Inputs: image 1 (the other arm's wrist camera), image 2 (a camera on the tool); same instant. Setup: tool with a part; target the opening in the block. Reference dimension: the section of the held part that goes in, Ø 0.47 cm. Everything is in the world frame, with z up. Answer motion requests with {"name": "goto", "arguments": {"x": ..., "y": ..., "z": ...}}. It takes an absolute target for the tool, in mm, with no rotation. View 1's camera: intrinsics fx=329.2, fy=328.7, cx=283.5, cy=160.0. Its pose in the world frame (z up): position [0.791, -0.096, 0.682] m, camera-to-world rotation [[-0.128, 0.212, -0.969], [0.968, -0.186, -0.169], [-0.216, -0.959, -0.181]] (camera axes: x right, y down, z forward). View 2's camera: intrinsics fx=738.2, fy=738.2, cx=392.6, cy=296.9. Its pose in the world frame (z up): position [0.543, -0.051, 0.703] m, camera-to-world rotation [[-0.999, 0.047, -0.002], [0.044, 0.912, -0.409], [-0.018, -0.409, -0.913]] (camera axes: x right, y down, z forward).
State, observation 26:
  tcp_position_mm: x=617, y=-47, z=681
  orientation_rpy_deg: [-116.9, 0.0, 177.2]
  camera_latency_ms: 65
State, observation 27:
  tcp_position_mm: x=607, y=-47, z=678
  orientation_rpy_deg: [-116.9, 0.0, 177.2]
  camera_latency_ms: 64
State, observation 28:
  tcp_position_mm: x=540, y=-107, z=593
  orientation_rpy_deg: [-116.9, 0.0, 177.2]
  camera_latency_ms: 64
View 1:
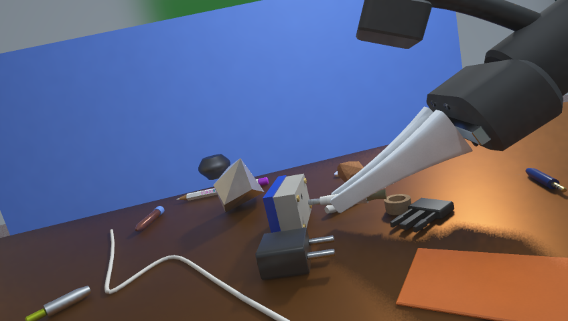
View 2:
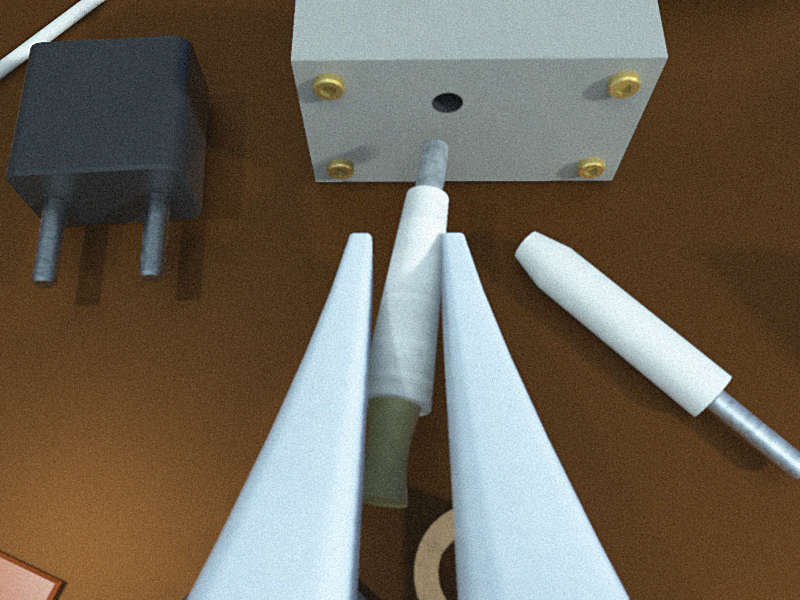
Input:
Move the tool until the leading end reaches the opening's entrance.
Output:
{"name": "goto", "arguments": {"x": 538, "y": -112, "z": 599}}

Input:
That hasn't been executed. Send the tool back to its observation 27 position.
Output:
{"name": "goto", "arguments": {"x": 607, "y": -47, "z": 678}}
